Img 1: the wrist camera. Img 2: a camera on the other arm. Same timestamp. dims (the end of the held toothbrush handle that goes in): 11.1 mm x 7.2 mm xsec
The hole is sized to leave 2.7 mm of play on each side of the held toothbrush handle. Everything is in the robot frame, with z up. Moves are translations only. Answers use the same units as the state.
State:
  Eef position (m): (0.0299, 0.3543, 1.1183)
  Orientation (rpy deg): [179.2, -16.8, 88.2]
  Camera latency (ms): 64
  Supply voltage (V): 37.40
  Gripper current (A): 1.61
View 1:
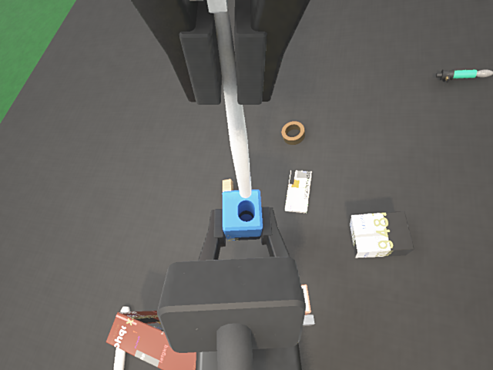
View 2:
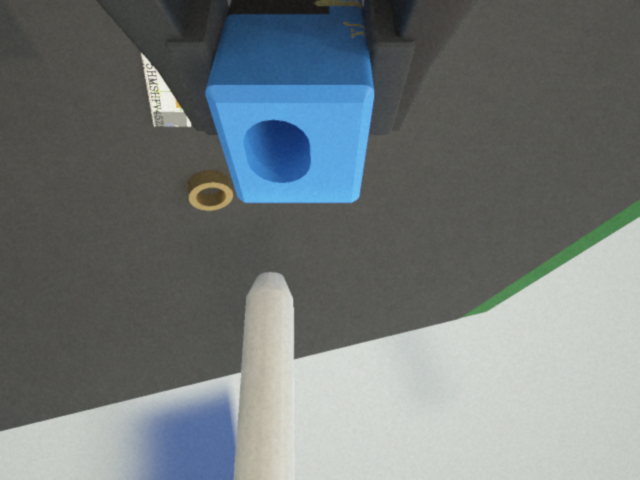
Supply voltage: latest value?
37.40 V

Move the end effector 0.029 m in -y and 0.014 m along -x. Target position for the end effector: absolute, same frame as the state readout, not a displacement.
(0.0159, 0.3253, 1.1183)
